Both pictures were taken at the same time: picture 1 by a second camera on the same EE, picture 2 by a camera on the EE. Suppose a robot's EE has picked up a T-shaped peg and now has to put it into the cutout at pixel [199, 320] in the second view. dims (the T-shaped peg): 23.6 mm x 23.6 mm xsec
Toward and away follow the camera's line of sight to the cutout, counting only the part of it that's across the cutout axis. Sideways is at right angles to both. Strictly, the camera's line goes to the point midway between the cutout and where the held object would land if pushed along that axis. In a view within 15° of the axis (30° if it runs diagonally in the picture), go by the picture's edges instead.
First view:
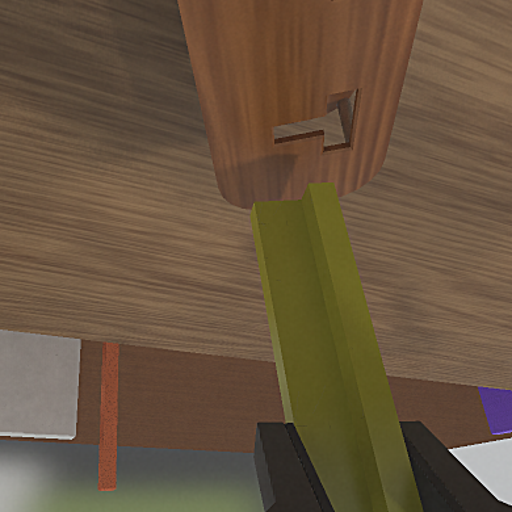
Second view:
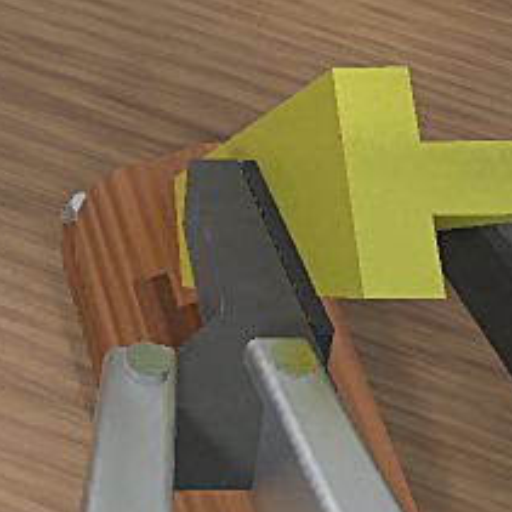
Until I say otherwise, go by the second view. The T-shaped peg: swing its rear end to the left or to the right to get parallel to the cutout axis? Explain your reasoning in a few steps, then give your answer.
Tip at [230, 230]
50 mm back along its center line: [290, 217]
If it were straight, that would be at [303, 213]
The difference has a component of 13.3 px to the left
At about 5.75 px/mm, that's 13.3 / 5.75 = 2.3 mm
Its rear end leans asin(2.3 / 50) = 3° that way, so its tip points to the right
Final answer: right

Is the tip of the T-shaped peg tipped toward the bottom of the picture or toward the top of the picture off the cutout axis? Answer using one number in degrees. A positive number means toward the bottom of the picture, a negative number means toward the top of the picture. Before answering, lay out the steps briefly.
Tip at [230, 230]
50 mm back along its center line: [290, 217]
If it were straight, that would be at [303, 213]
The difference has a component of 3.5 px toward the bottom of the picture
At about 6.0 px/mm, that's 3.5 / 6.0 = 0.6 mm
Its rear end leans asin(0.6 / 50) = 1° that way, so its tip points toward the top of the picture
Final answer: -1

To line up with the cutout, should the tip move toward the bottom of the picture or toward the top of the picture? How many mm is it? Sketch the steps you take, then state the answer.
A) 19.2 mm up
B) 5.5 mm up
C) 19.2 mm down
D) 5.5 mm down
Tip at [230, 230], cutout at [199, 320]
Gap along the axis ≈ 15.2 mm
Pushed straight in, it lands at [214, 234]
Its miss has a component of 85.8 px toward the top of the picture
Scale that way ≈ 4.47 px/mm
Offset = 85.8 / 4.47 = 19.2 mm
Final answer: C

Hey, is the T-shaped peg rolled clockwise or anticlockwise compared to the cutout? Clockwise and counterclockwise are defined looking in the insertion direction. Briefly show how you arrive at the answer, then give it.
Across its tip, its midline runs from [225, 177] to [235, 286]
Matched to the cutout, that would run from [212, 179] to [249, 284]
So it's rolled about 15° clockwise
Final answer: clockwise
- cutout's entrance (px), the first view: [313, 129]
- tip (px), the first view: [286, 207]
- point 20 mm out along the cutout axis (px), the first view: [323, 180]
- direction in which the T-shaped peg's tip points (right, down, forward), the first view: [-0.05, -0.90, 0.43]
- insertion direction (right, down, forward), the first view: [-0.01, -0.91, 0.42]
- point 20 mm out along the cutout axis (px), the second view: [220, 323]
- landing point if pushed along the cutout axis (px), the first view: [281, 171]
